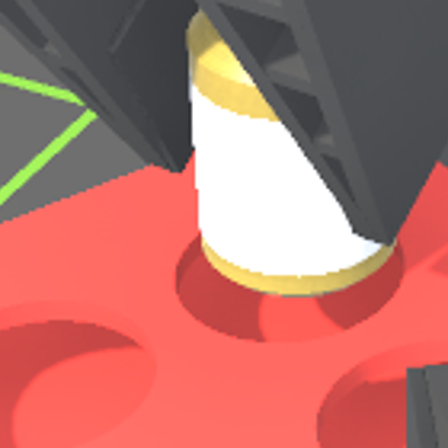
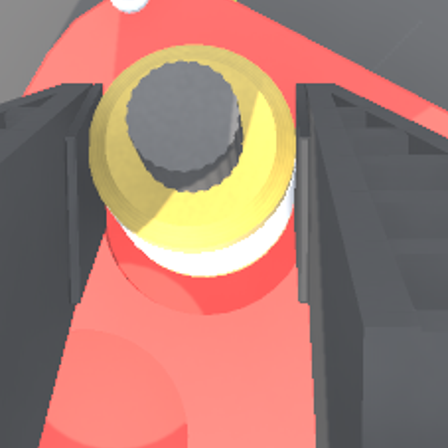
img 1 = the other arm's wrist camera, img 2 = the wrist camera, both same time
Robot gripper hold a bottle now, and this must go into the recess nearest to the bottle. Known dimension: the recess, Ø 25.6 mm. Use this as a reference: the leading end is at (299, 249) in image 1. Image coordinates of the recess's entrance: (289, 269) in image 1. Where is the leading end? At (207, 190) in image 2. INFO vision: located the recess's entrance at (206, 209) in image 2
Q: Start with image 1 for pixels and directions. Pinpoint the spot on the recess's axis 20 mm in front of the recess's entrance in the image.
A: (273, 119)
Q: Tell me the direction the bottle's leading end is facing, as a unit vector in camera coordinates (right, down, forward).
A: [0.00, 0.78, 0.63]
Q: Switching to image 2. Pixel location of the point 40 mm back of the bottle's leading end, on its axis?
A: (184, 120)
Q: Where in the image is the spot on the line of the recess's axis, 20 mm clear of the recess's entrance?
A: (190, 187)
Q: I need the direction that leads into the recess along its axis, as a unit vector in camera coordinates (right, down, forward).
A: [0.00, 0.21, 0.98]
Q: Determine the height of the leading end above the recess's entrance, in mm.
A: 1.3 mm
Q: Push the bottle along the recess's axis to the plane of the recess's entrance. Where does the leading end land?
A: (208, 191)
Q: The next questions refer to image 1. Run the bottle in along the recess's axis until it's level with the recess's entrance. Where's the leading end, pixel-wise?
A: (300, 259)
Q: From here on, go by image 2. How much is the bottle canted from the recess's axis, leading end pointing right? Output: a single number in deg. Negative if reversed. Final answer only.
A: -2
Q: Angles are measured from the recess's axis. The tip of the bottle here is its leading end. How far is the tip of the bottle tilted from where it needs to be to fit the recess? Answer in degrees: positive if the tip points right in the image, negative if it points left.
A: -2°
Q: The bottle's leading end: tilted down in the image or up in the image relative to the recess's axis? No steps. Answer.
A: down
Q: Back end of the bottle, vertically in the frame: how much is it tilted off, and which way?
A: 2°, up
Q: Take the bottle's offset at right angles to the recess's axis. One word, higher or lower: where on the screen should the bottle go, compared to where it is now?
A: lower
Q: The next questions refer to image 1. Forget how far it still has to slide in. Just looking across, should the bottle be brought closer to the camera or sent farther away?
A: closer
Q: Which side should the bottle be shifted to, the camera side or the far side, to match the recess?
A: The camera side, 1.6 mm.
